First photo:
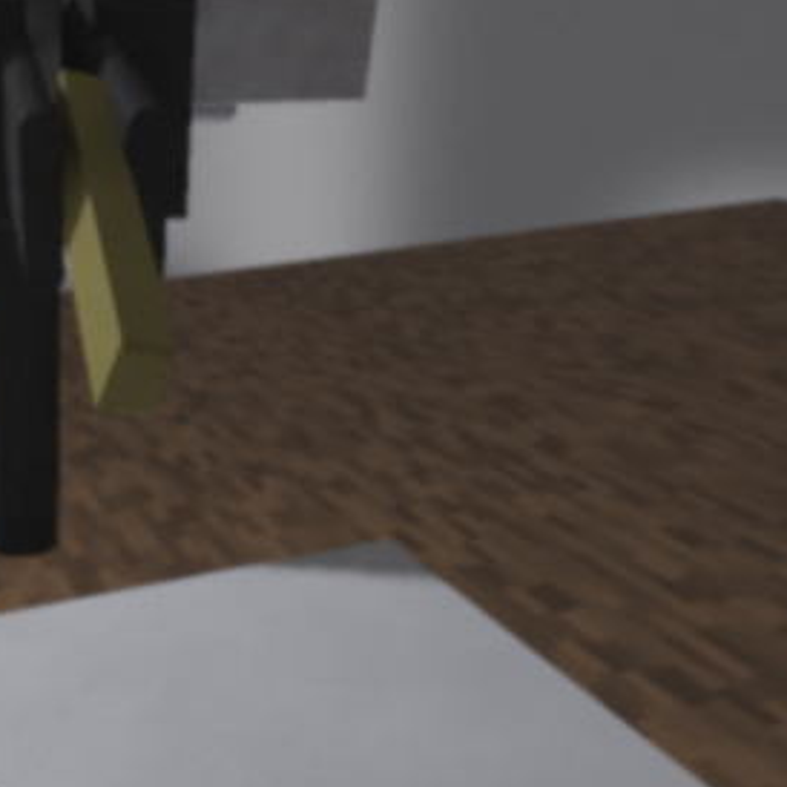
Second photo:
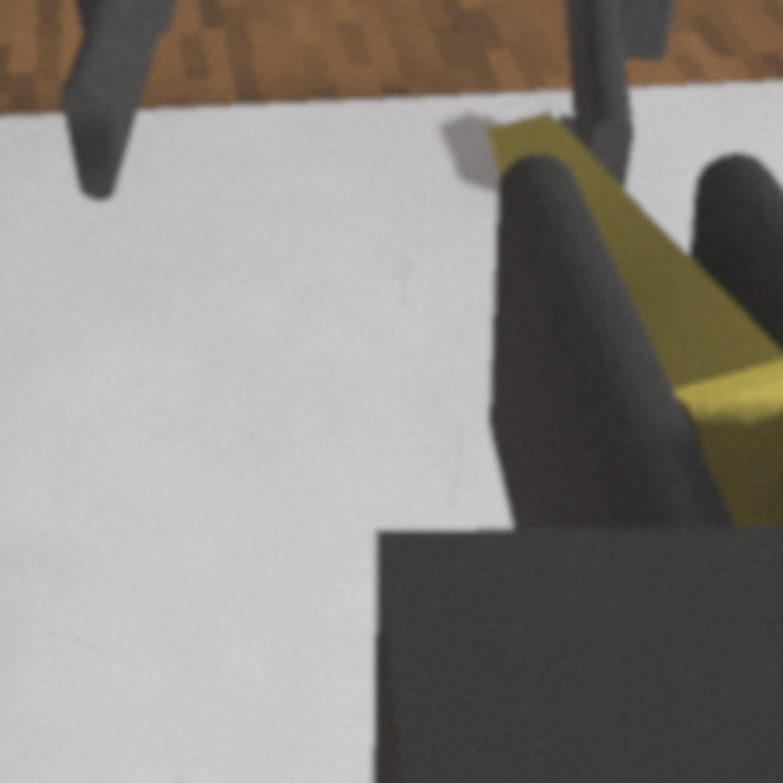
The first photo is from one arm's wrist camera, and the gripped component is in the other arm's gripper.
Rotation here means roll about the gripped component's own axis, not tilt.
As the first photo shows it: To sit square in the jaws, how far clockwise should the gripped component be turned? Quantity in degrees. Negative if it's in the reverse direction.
-15
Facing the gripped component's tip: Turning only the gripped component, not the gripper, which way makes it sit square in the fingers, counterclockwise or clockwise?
counterclockwise
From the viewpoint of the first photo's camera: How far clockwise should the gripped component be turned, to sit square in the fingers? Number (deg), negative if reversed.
-15
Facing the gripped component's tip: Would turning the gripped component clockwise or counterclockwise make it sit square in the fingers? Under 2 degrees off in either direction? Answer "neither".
counterclockwise
